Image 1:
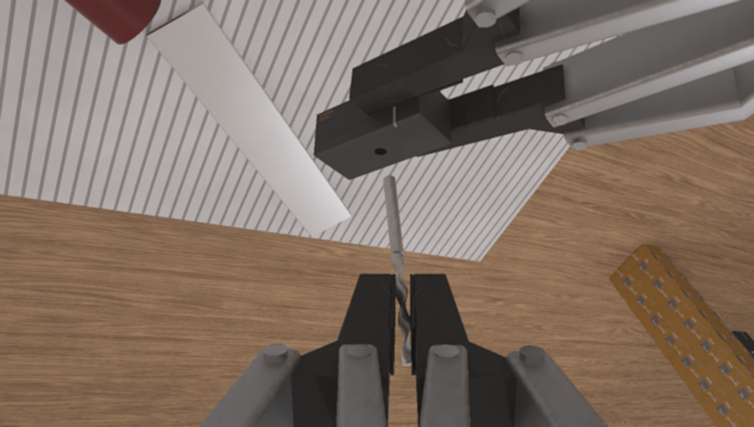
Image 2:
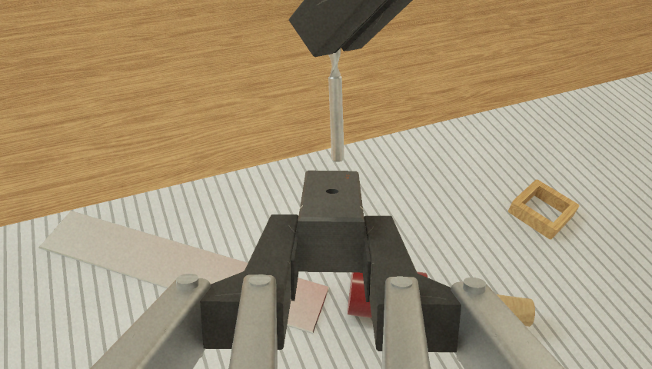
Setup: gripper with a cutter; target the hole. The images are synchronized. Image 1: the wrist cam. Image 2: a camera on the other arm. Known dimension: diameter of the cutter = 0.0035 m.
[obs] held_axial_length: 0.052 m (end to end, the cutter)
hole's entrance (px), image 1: [380, 151]
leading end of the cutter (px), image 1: [389, 178]
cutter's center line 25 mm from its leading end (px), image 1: [397, 259]
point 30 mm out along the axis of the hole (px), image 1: [378, 244]
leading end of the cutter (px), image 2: [337, 159]
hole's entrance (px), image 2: [332, 191]
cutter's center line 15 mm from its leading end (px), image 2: [336, 107]
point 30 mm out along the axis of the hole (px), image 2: [333, 89]
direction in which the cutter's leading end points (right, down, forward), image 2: [0.04, 0.90, 0.44]
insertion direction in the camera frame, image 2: [-0.01, 0.93, 0.36]
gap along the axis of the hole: 1.1 cm
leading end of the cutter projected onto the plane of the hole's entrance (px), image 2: [337, 196]
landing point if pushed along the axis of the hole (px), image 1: [389, 144]
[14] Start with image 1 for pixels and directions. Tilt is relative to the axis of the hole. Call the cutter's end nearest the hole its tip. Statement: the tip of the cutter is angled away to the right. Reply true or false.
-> false
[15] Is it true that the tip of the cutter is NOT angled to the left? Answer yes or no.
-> no
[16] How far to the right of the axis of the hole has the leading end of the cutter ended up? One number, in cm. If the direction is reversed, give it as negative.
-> +0.3
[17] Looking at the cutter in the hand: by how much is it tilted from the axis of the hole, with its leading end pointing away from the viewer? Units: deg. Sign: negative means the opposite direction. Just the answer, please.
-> +1
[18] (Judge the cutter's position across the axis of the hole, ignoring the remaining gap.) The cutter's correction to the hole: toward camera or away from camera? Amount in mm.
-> Away from camera, 4 mm.
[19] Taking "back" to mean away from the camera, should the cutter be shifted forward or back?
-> back
